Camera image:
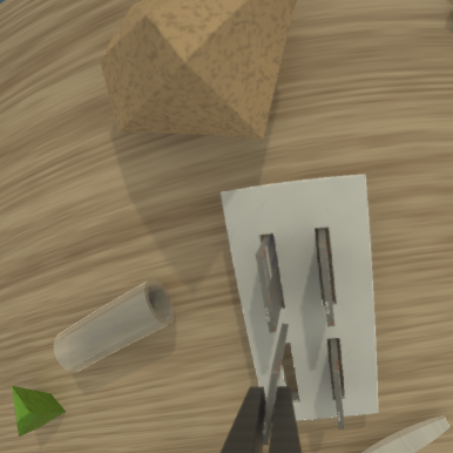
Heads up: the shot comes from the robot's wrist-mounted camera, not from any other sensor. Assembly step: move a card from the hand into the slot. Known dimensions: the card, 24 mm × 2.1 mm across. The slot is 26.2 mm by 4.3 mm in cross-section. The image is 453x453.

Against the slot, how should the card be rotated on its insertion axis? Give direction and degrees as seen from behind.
Anticlockwise 17.0°

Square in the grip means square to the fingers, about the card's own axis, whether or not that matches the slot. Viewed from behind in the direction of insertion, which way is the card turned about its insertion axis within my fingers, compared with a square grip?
Clockwise

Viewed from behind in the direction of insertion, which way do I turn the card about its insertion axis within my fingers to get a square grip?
Anticlockwise

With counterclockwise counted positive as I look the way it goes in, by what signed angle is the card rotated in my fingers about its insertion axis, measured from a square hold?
-11.7°

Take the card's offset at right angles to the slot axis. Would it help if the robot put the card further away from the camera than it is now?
Yes

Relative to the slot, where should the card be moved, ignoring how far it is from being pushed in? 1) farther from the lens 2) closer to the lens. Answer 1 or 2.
1

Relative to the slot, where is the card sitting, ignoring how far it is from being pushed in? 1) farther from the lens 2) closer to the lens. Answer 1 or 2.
2

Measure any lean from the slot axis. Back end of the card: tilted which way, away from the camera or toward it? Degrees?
Toward the camera, 3.0°

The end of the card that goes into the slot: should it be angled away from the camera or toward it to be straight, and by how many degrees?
Toward the camera, 3.0°

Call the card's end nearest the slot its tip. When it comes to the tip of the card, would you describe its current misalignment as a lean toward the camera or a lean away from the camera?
Away

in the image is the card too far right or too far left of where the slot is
too far left
